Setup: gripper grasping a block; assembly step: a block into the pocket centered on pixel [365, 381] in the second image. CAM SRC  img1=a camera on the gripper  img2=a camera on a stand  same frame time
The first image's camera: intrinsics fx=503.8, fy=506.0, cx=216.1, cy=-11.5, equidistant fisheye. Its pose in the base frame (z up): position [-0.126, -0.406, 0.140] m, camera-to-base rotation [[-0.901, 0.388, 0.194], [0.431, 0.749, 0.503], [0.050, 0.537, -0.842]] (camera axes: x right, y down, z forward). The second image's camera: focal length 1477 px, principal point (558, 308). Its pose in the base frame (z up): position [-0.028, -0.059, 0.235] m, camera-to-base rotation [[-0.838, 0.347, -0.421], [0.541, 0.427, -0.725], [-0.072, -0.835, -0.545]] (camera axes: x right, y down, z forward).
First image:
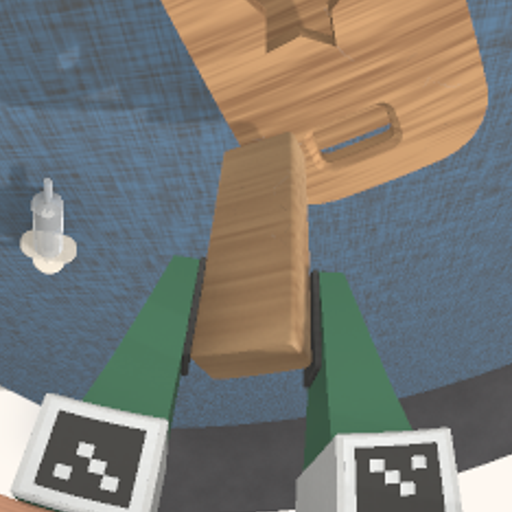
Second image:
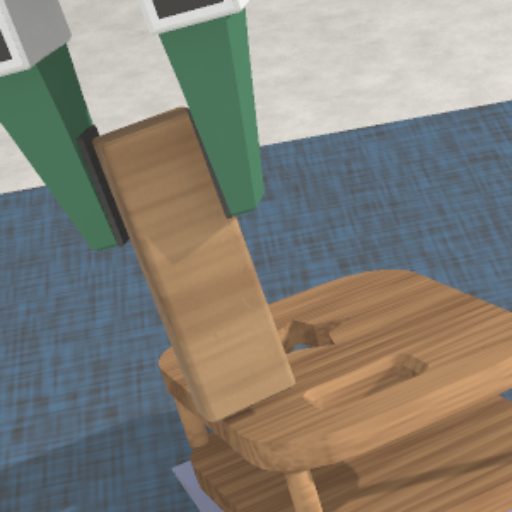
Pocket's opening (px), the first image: (354, 138)
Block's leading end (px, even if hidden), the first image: (264, 155)
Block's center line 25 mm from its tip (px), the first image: (260, 225)
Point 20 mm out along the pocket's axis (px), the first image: (368, 188)
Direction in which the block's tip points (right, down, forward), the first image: [0.11, -0.35, 0.93]
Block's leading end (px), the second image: (247, 399)
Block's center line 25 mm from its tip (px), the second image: (206, 289)
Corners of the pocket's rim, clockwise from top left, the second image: (308, 392), (398, 355), (423, 369), (331, 407)
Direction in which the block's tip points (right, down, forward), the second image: [0.25, 0.90, 0.36]
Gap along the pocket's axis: 3.3 mm
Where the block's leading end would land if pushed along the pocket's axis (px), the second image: (251, 413)
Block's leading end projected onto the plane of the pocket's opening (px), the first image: (264, 147)
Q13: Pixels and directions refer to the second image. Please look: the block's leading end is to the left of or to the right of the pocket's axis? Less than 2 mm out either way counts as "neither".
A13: Left
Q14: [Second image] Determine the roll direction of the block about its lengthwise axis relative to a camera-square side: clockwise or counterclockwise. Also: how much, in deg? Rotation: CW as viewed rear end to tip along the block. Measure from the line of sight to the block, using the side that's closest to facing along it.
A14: Counterclockwise, 12 degrees
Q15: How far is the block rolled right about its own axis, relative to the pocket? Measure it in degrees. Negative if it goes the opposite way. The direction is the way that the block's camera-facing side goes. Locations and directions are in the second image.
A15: -1
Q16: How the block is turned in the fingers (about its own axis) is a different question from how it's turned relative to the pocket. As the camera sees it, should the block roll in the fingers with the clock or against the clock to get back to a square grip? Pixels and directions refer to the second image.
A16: with the clock
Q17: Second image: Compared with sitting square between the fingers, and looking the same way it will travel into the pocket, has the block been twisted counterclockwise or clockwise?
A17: counterclockwise
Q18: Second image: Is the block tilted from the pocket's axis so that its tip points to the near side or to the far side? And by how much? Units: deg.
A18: Far side, 1 degree
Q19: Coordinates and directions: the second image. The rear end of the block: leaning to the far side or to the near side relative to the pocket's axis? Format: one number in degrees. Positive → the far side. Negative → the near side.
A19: -1
